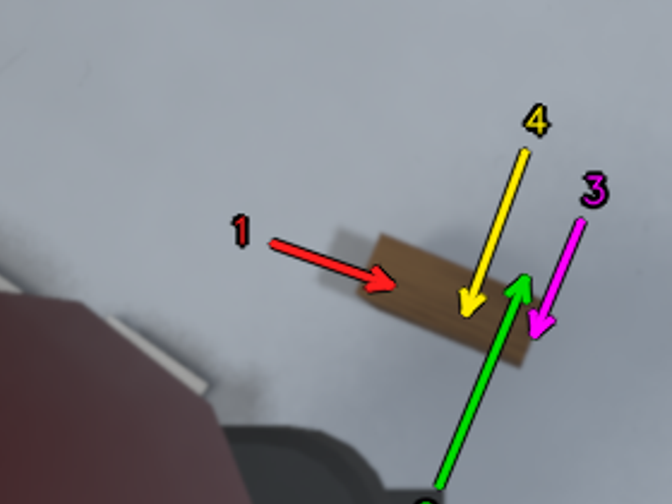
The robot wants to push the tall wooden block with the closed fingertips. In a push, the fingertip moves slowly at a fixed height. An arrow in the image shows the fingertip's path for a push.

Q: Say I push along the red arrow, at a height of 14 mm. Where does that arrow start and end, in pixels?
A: From (273, 243) to (390, 285)

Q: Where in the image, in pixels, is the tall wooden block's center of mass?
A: (455, 305)

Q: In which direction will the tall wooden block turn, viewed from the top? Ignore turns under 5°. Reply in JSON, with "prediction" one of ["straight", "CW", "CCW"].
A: {"prediction": "straight"}
